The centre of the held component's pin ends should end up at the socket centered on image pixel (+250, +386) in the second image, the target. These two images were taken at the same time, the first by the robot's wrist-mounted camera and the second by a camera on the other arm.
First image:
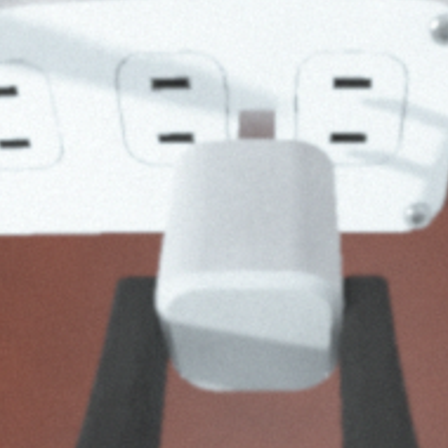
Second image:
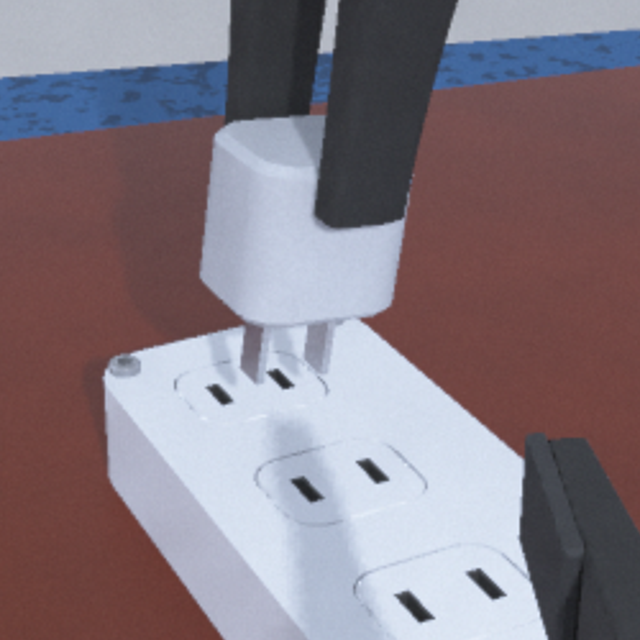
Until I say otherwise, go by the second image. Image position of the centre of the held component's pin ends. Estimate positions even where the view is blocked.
(283, 373)
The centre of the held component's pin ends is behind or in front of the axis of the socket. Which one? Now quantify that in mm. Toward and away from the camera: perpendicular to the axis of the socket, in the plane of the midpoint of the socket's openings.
in front, 16 mm
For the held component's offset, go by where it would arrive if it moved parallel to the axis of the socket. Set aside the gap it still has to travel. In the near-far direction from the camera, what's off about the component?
It's too near the camera.
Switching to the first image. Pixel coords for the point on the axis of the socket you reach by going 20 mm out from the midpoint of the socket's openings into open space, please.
(358, 173)
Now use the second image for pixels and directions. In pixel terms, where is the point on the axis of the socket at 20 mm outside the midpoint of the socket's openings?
(250, 292)
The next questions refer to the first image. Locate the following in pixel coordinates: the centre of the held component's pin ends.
(259, 138)
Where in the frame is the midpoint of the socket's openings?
(350, 111)
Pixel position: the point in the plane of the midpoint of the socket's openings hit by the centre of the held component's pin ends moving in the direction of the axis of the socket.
(260, 101)
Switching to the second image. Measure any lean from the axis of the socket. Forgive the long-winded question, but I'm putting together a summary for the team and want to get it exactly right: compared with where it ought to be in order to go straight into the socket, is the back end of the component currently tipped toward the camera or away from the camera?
Away
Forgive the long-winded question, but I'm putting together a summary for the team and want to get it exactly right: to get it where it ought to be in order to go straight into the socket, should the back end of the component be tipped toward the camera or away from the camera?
Toward
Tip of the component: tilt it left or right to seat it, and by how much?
Right by 6°
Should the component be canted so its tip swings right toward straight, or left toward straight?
Right
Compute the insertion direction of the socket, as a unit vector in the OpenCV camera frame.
[0.04, 0.87, 0.49]
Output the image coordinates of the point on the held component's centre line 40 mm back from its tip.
(312, 157)
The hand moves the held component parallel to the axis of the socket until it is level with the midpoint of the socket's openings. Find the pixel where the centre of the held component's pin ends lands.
(283, 434)
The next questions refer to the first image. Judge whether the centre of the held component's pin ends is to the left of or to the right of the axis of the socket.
left
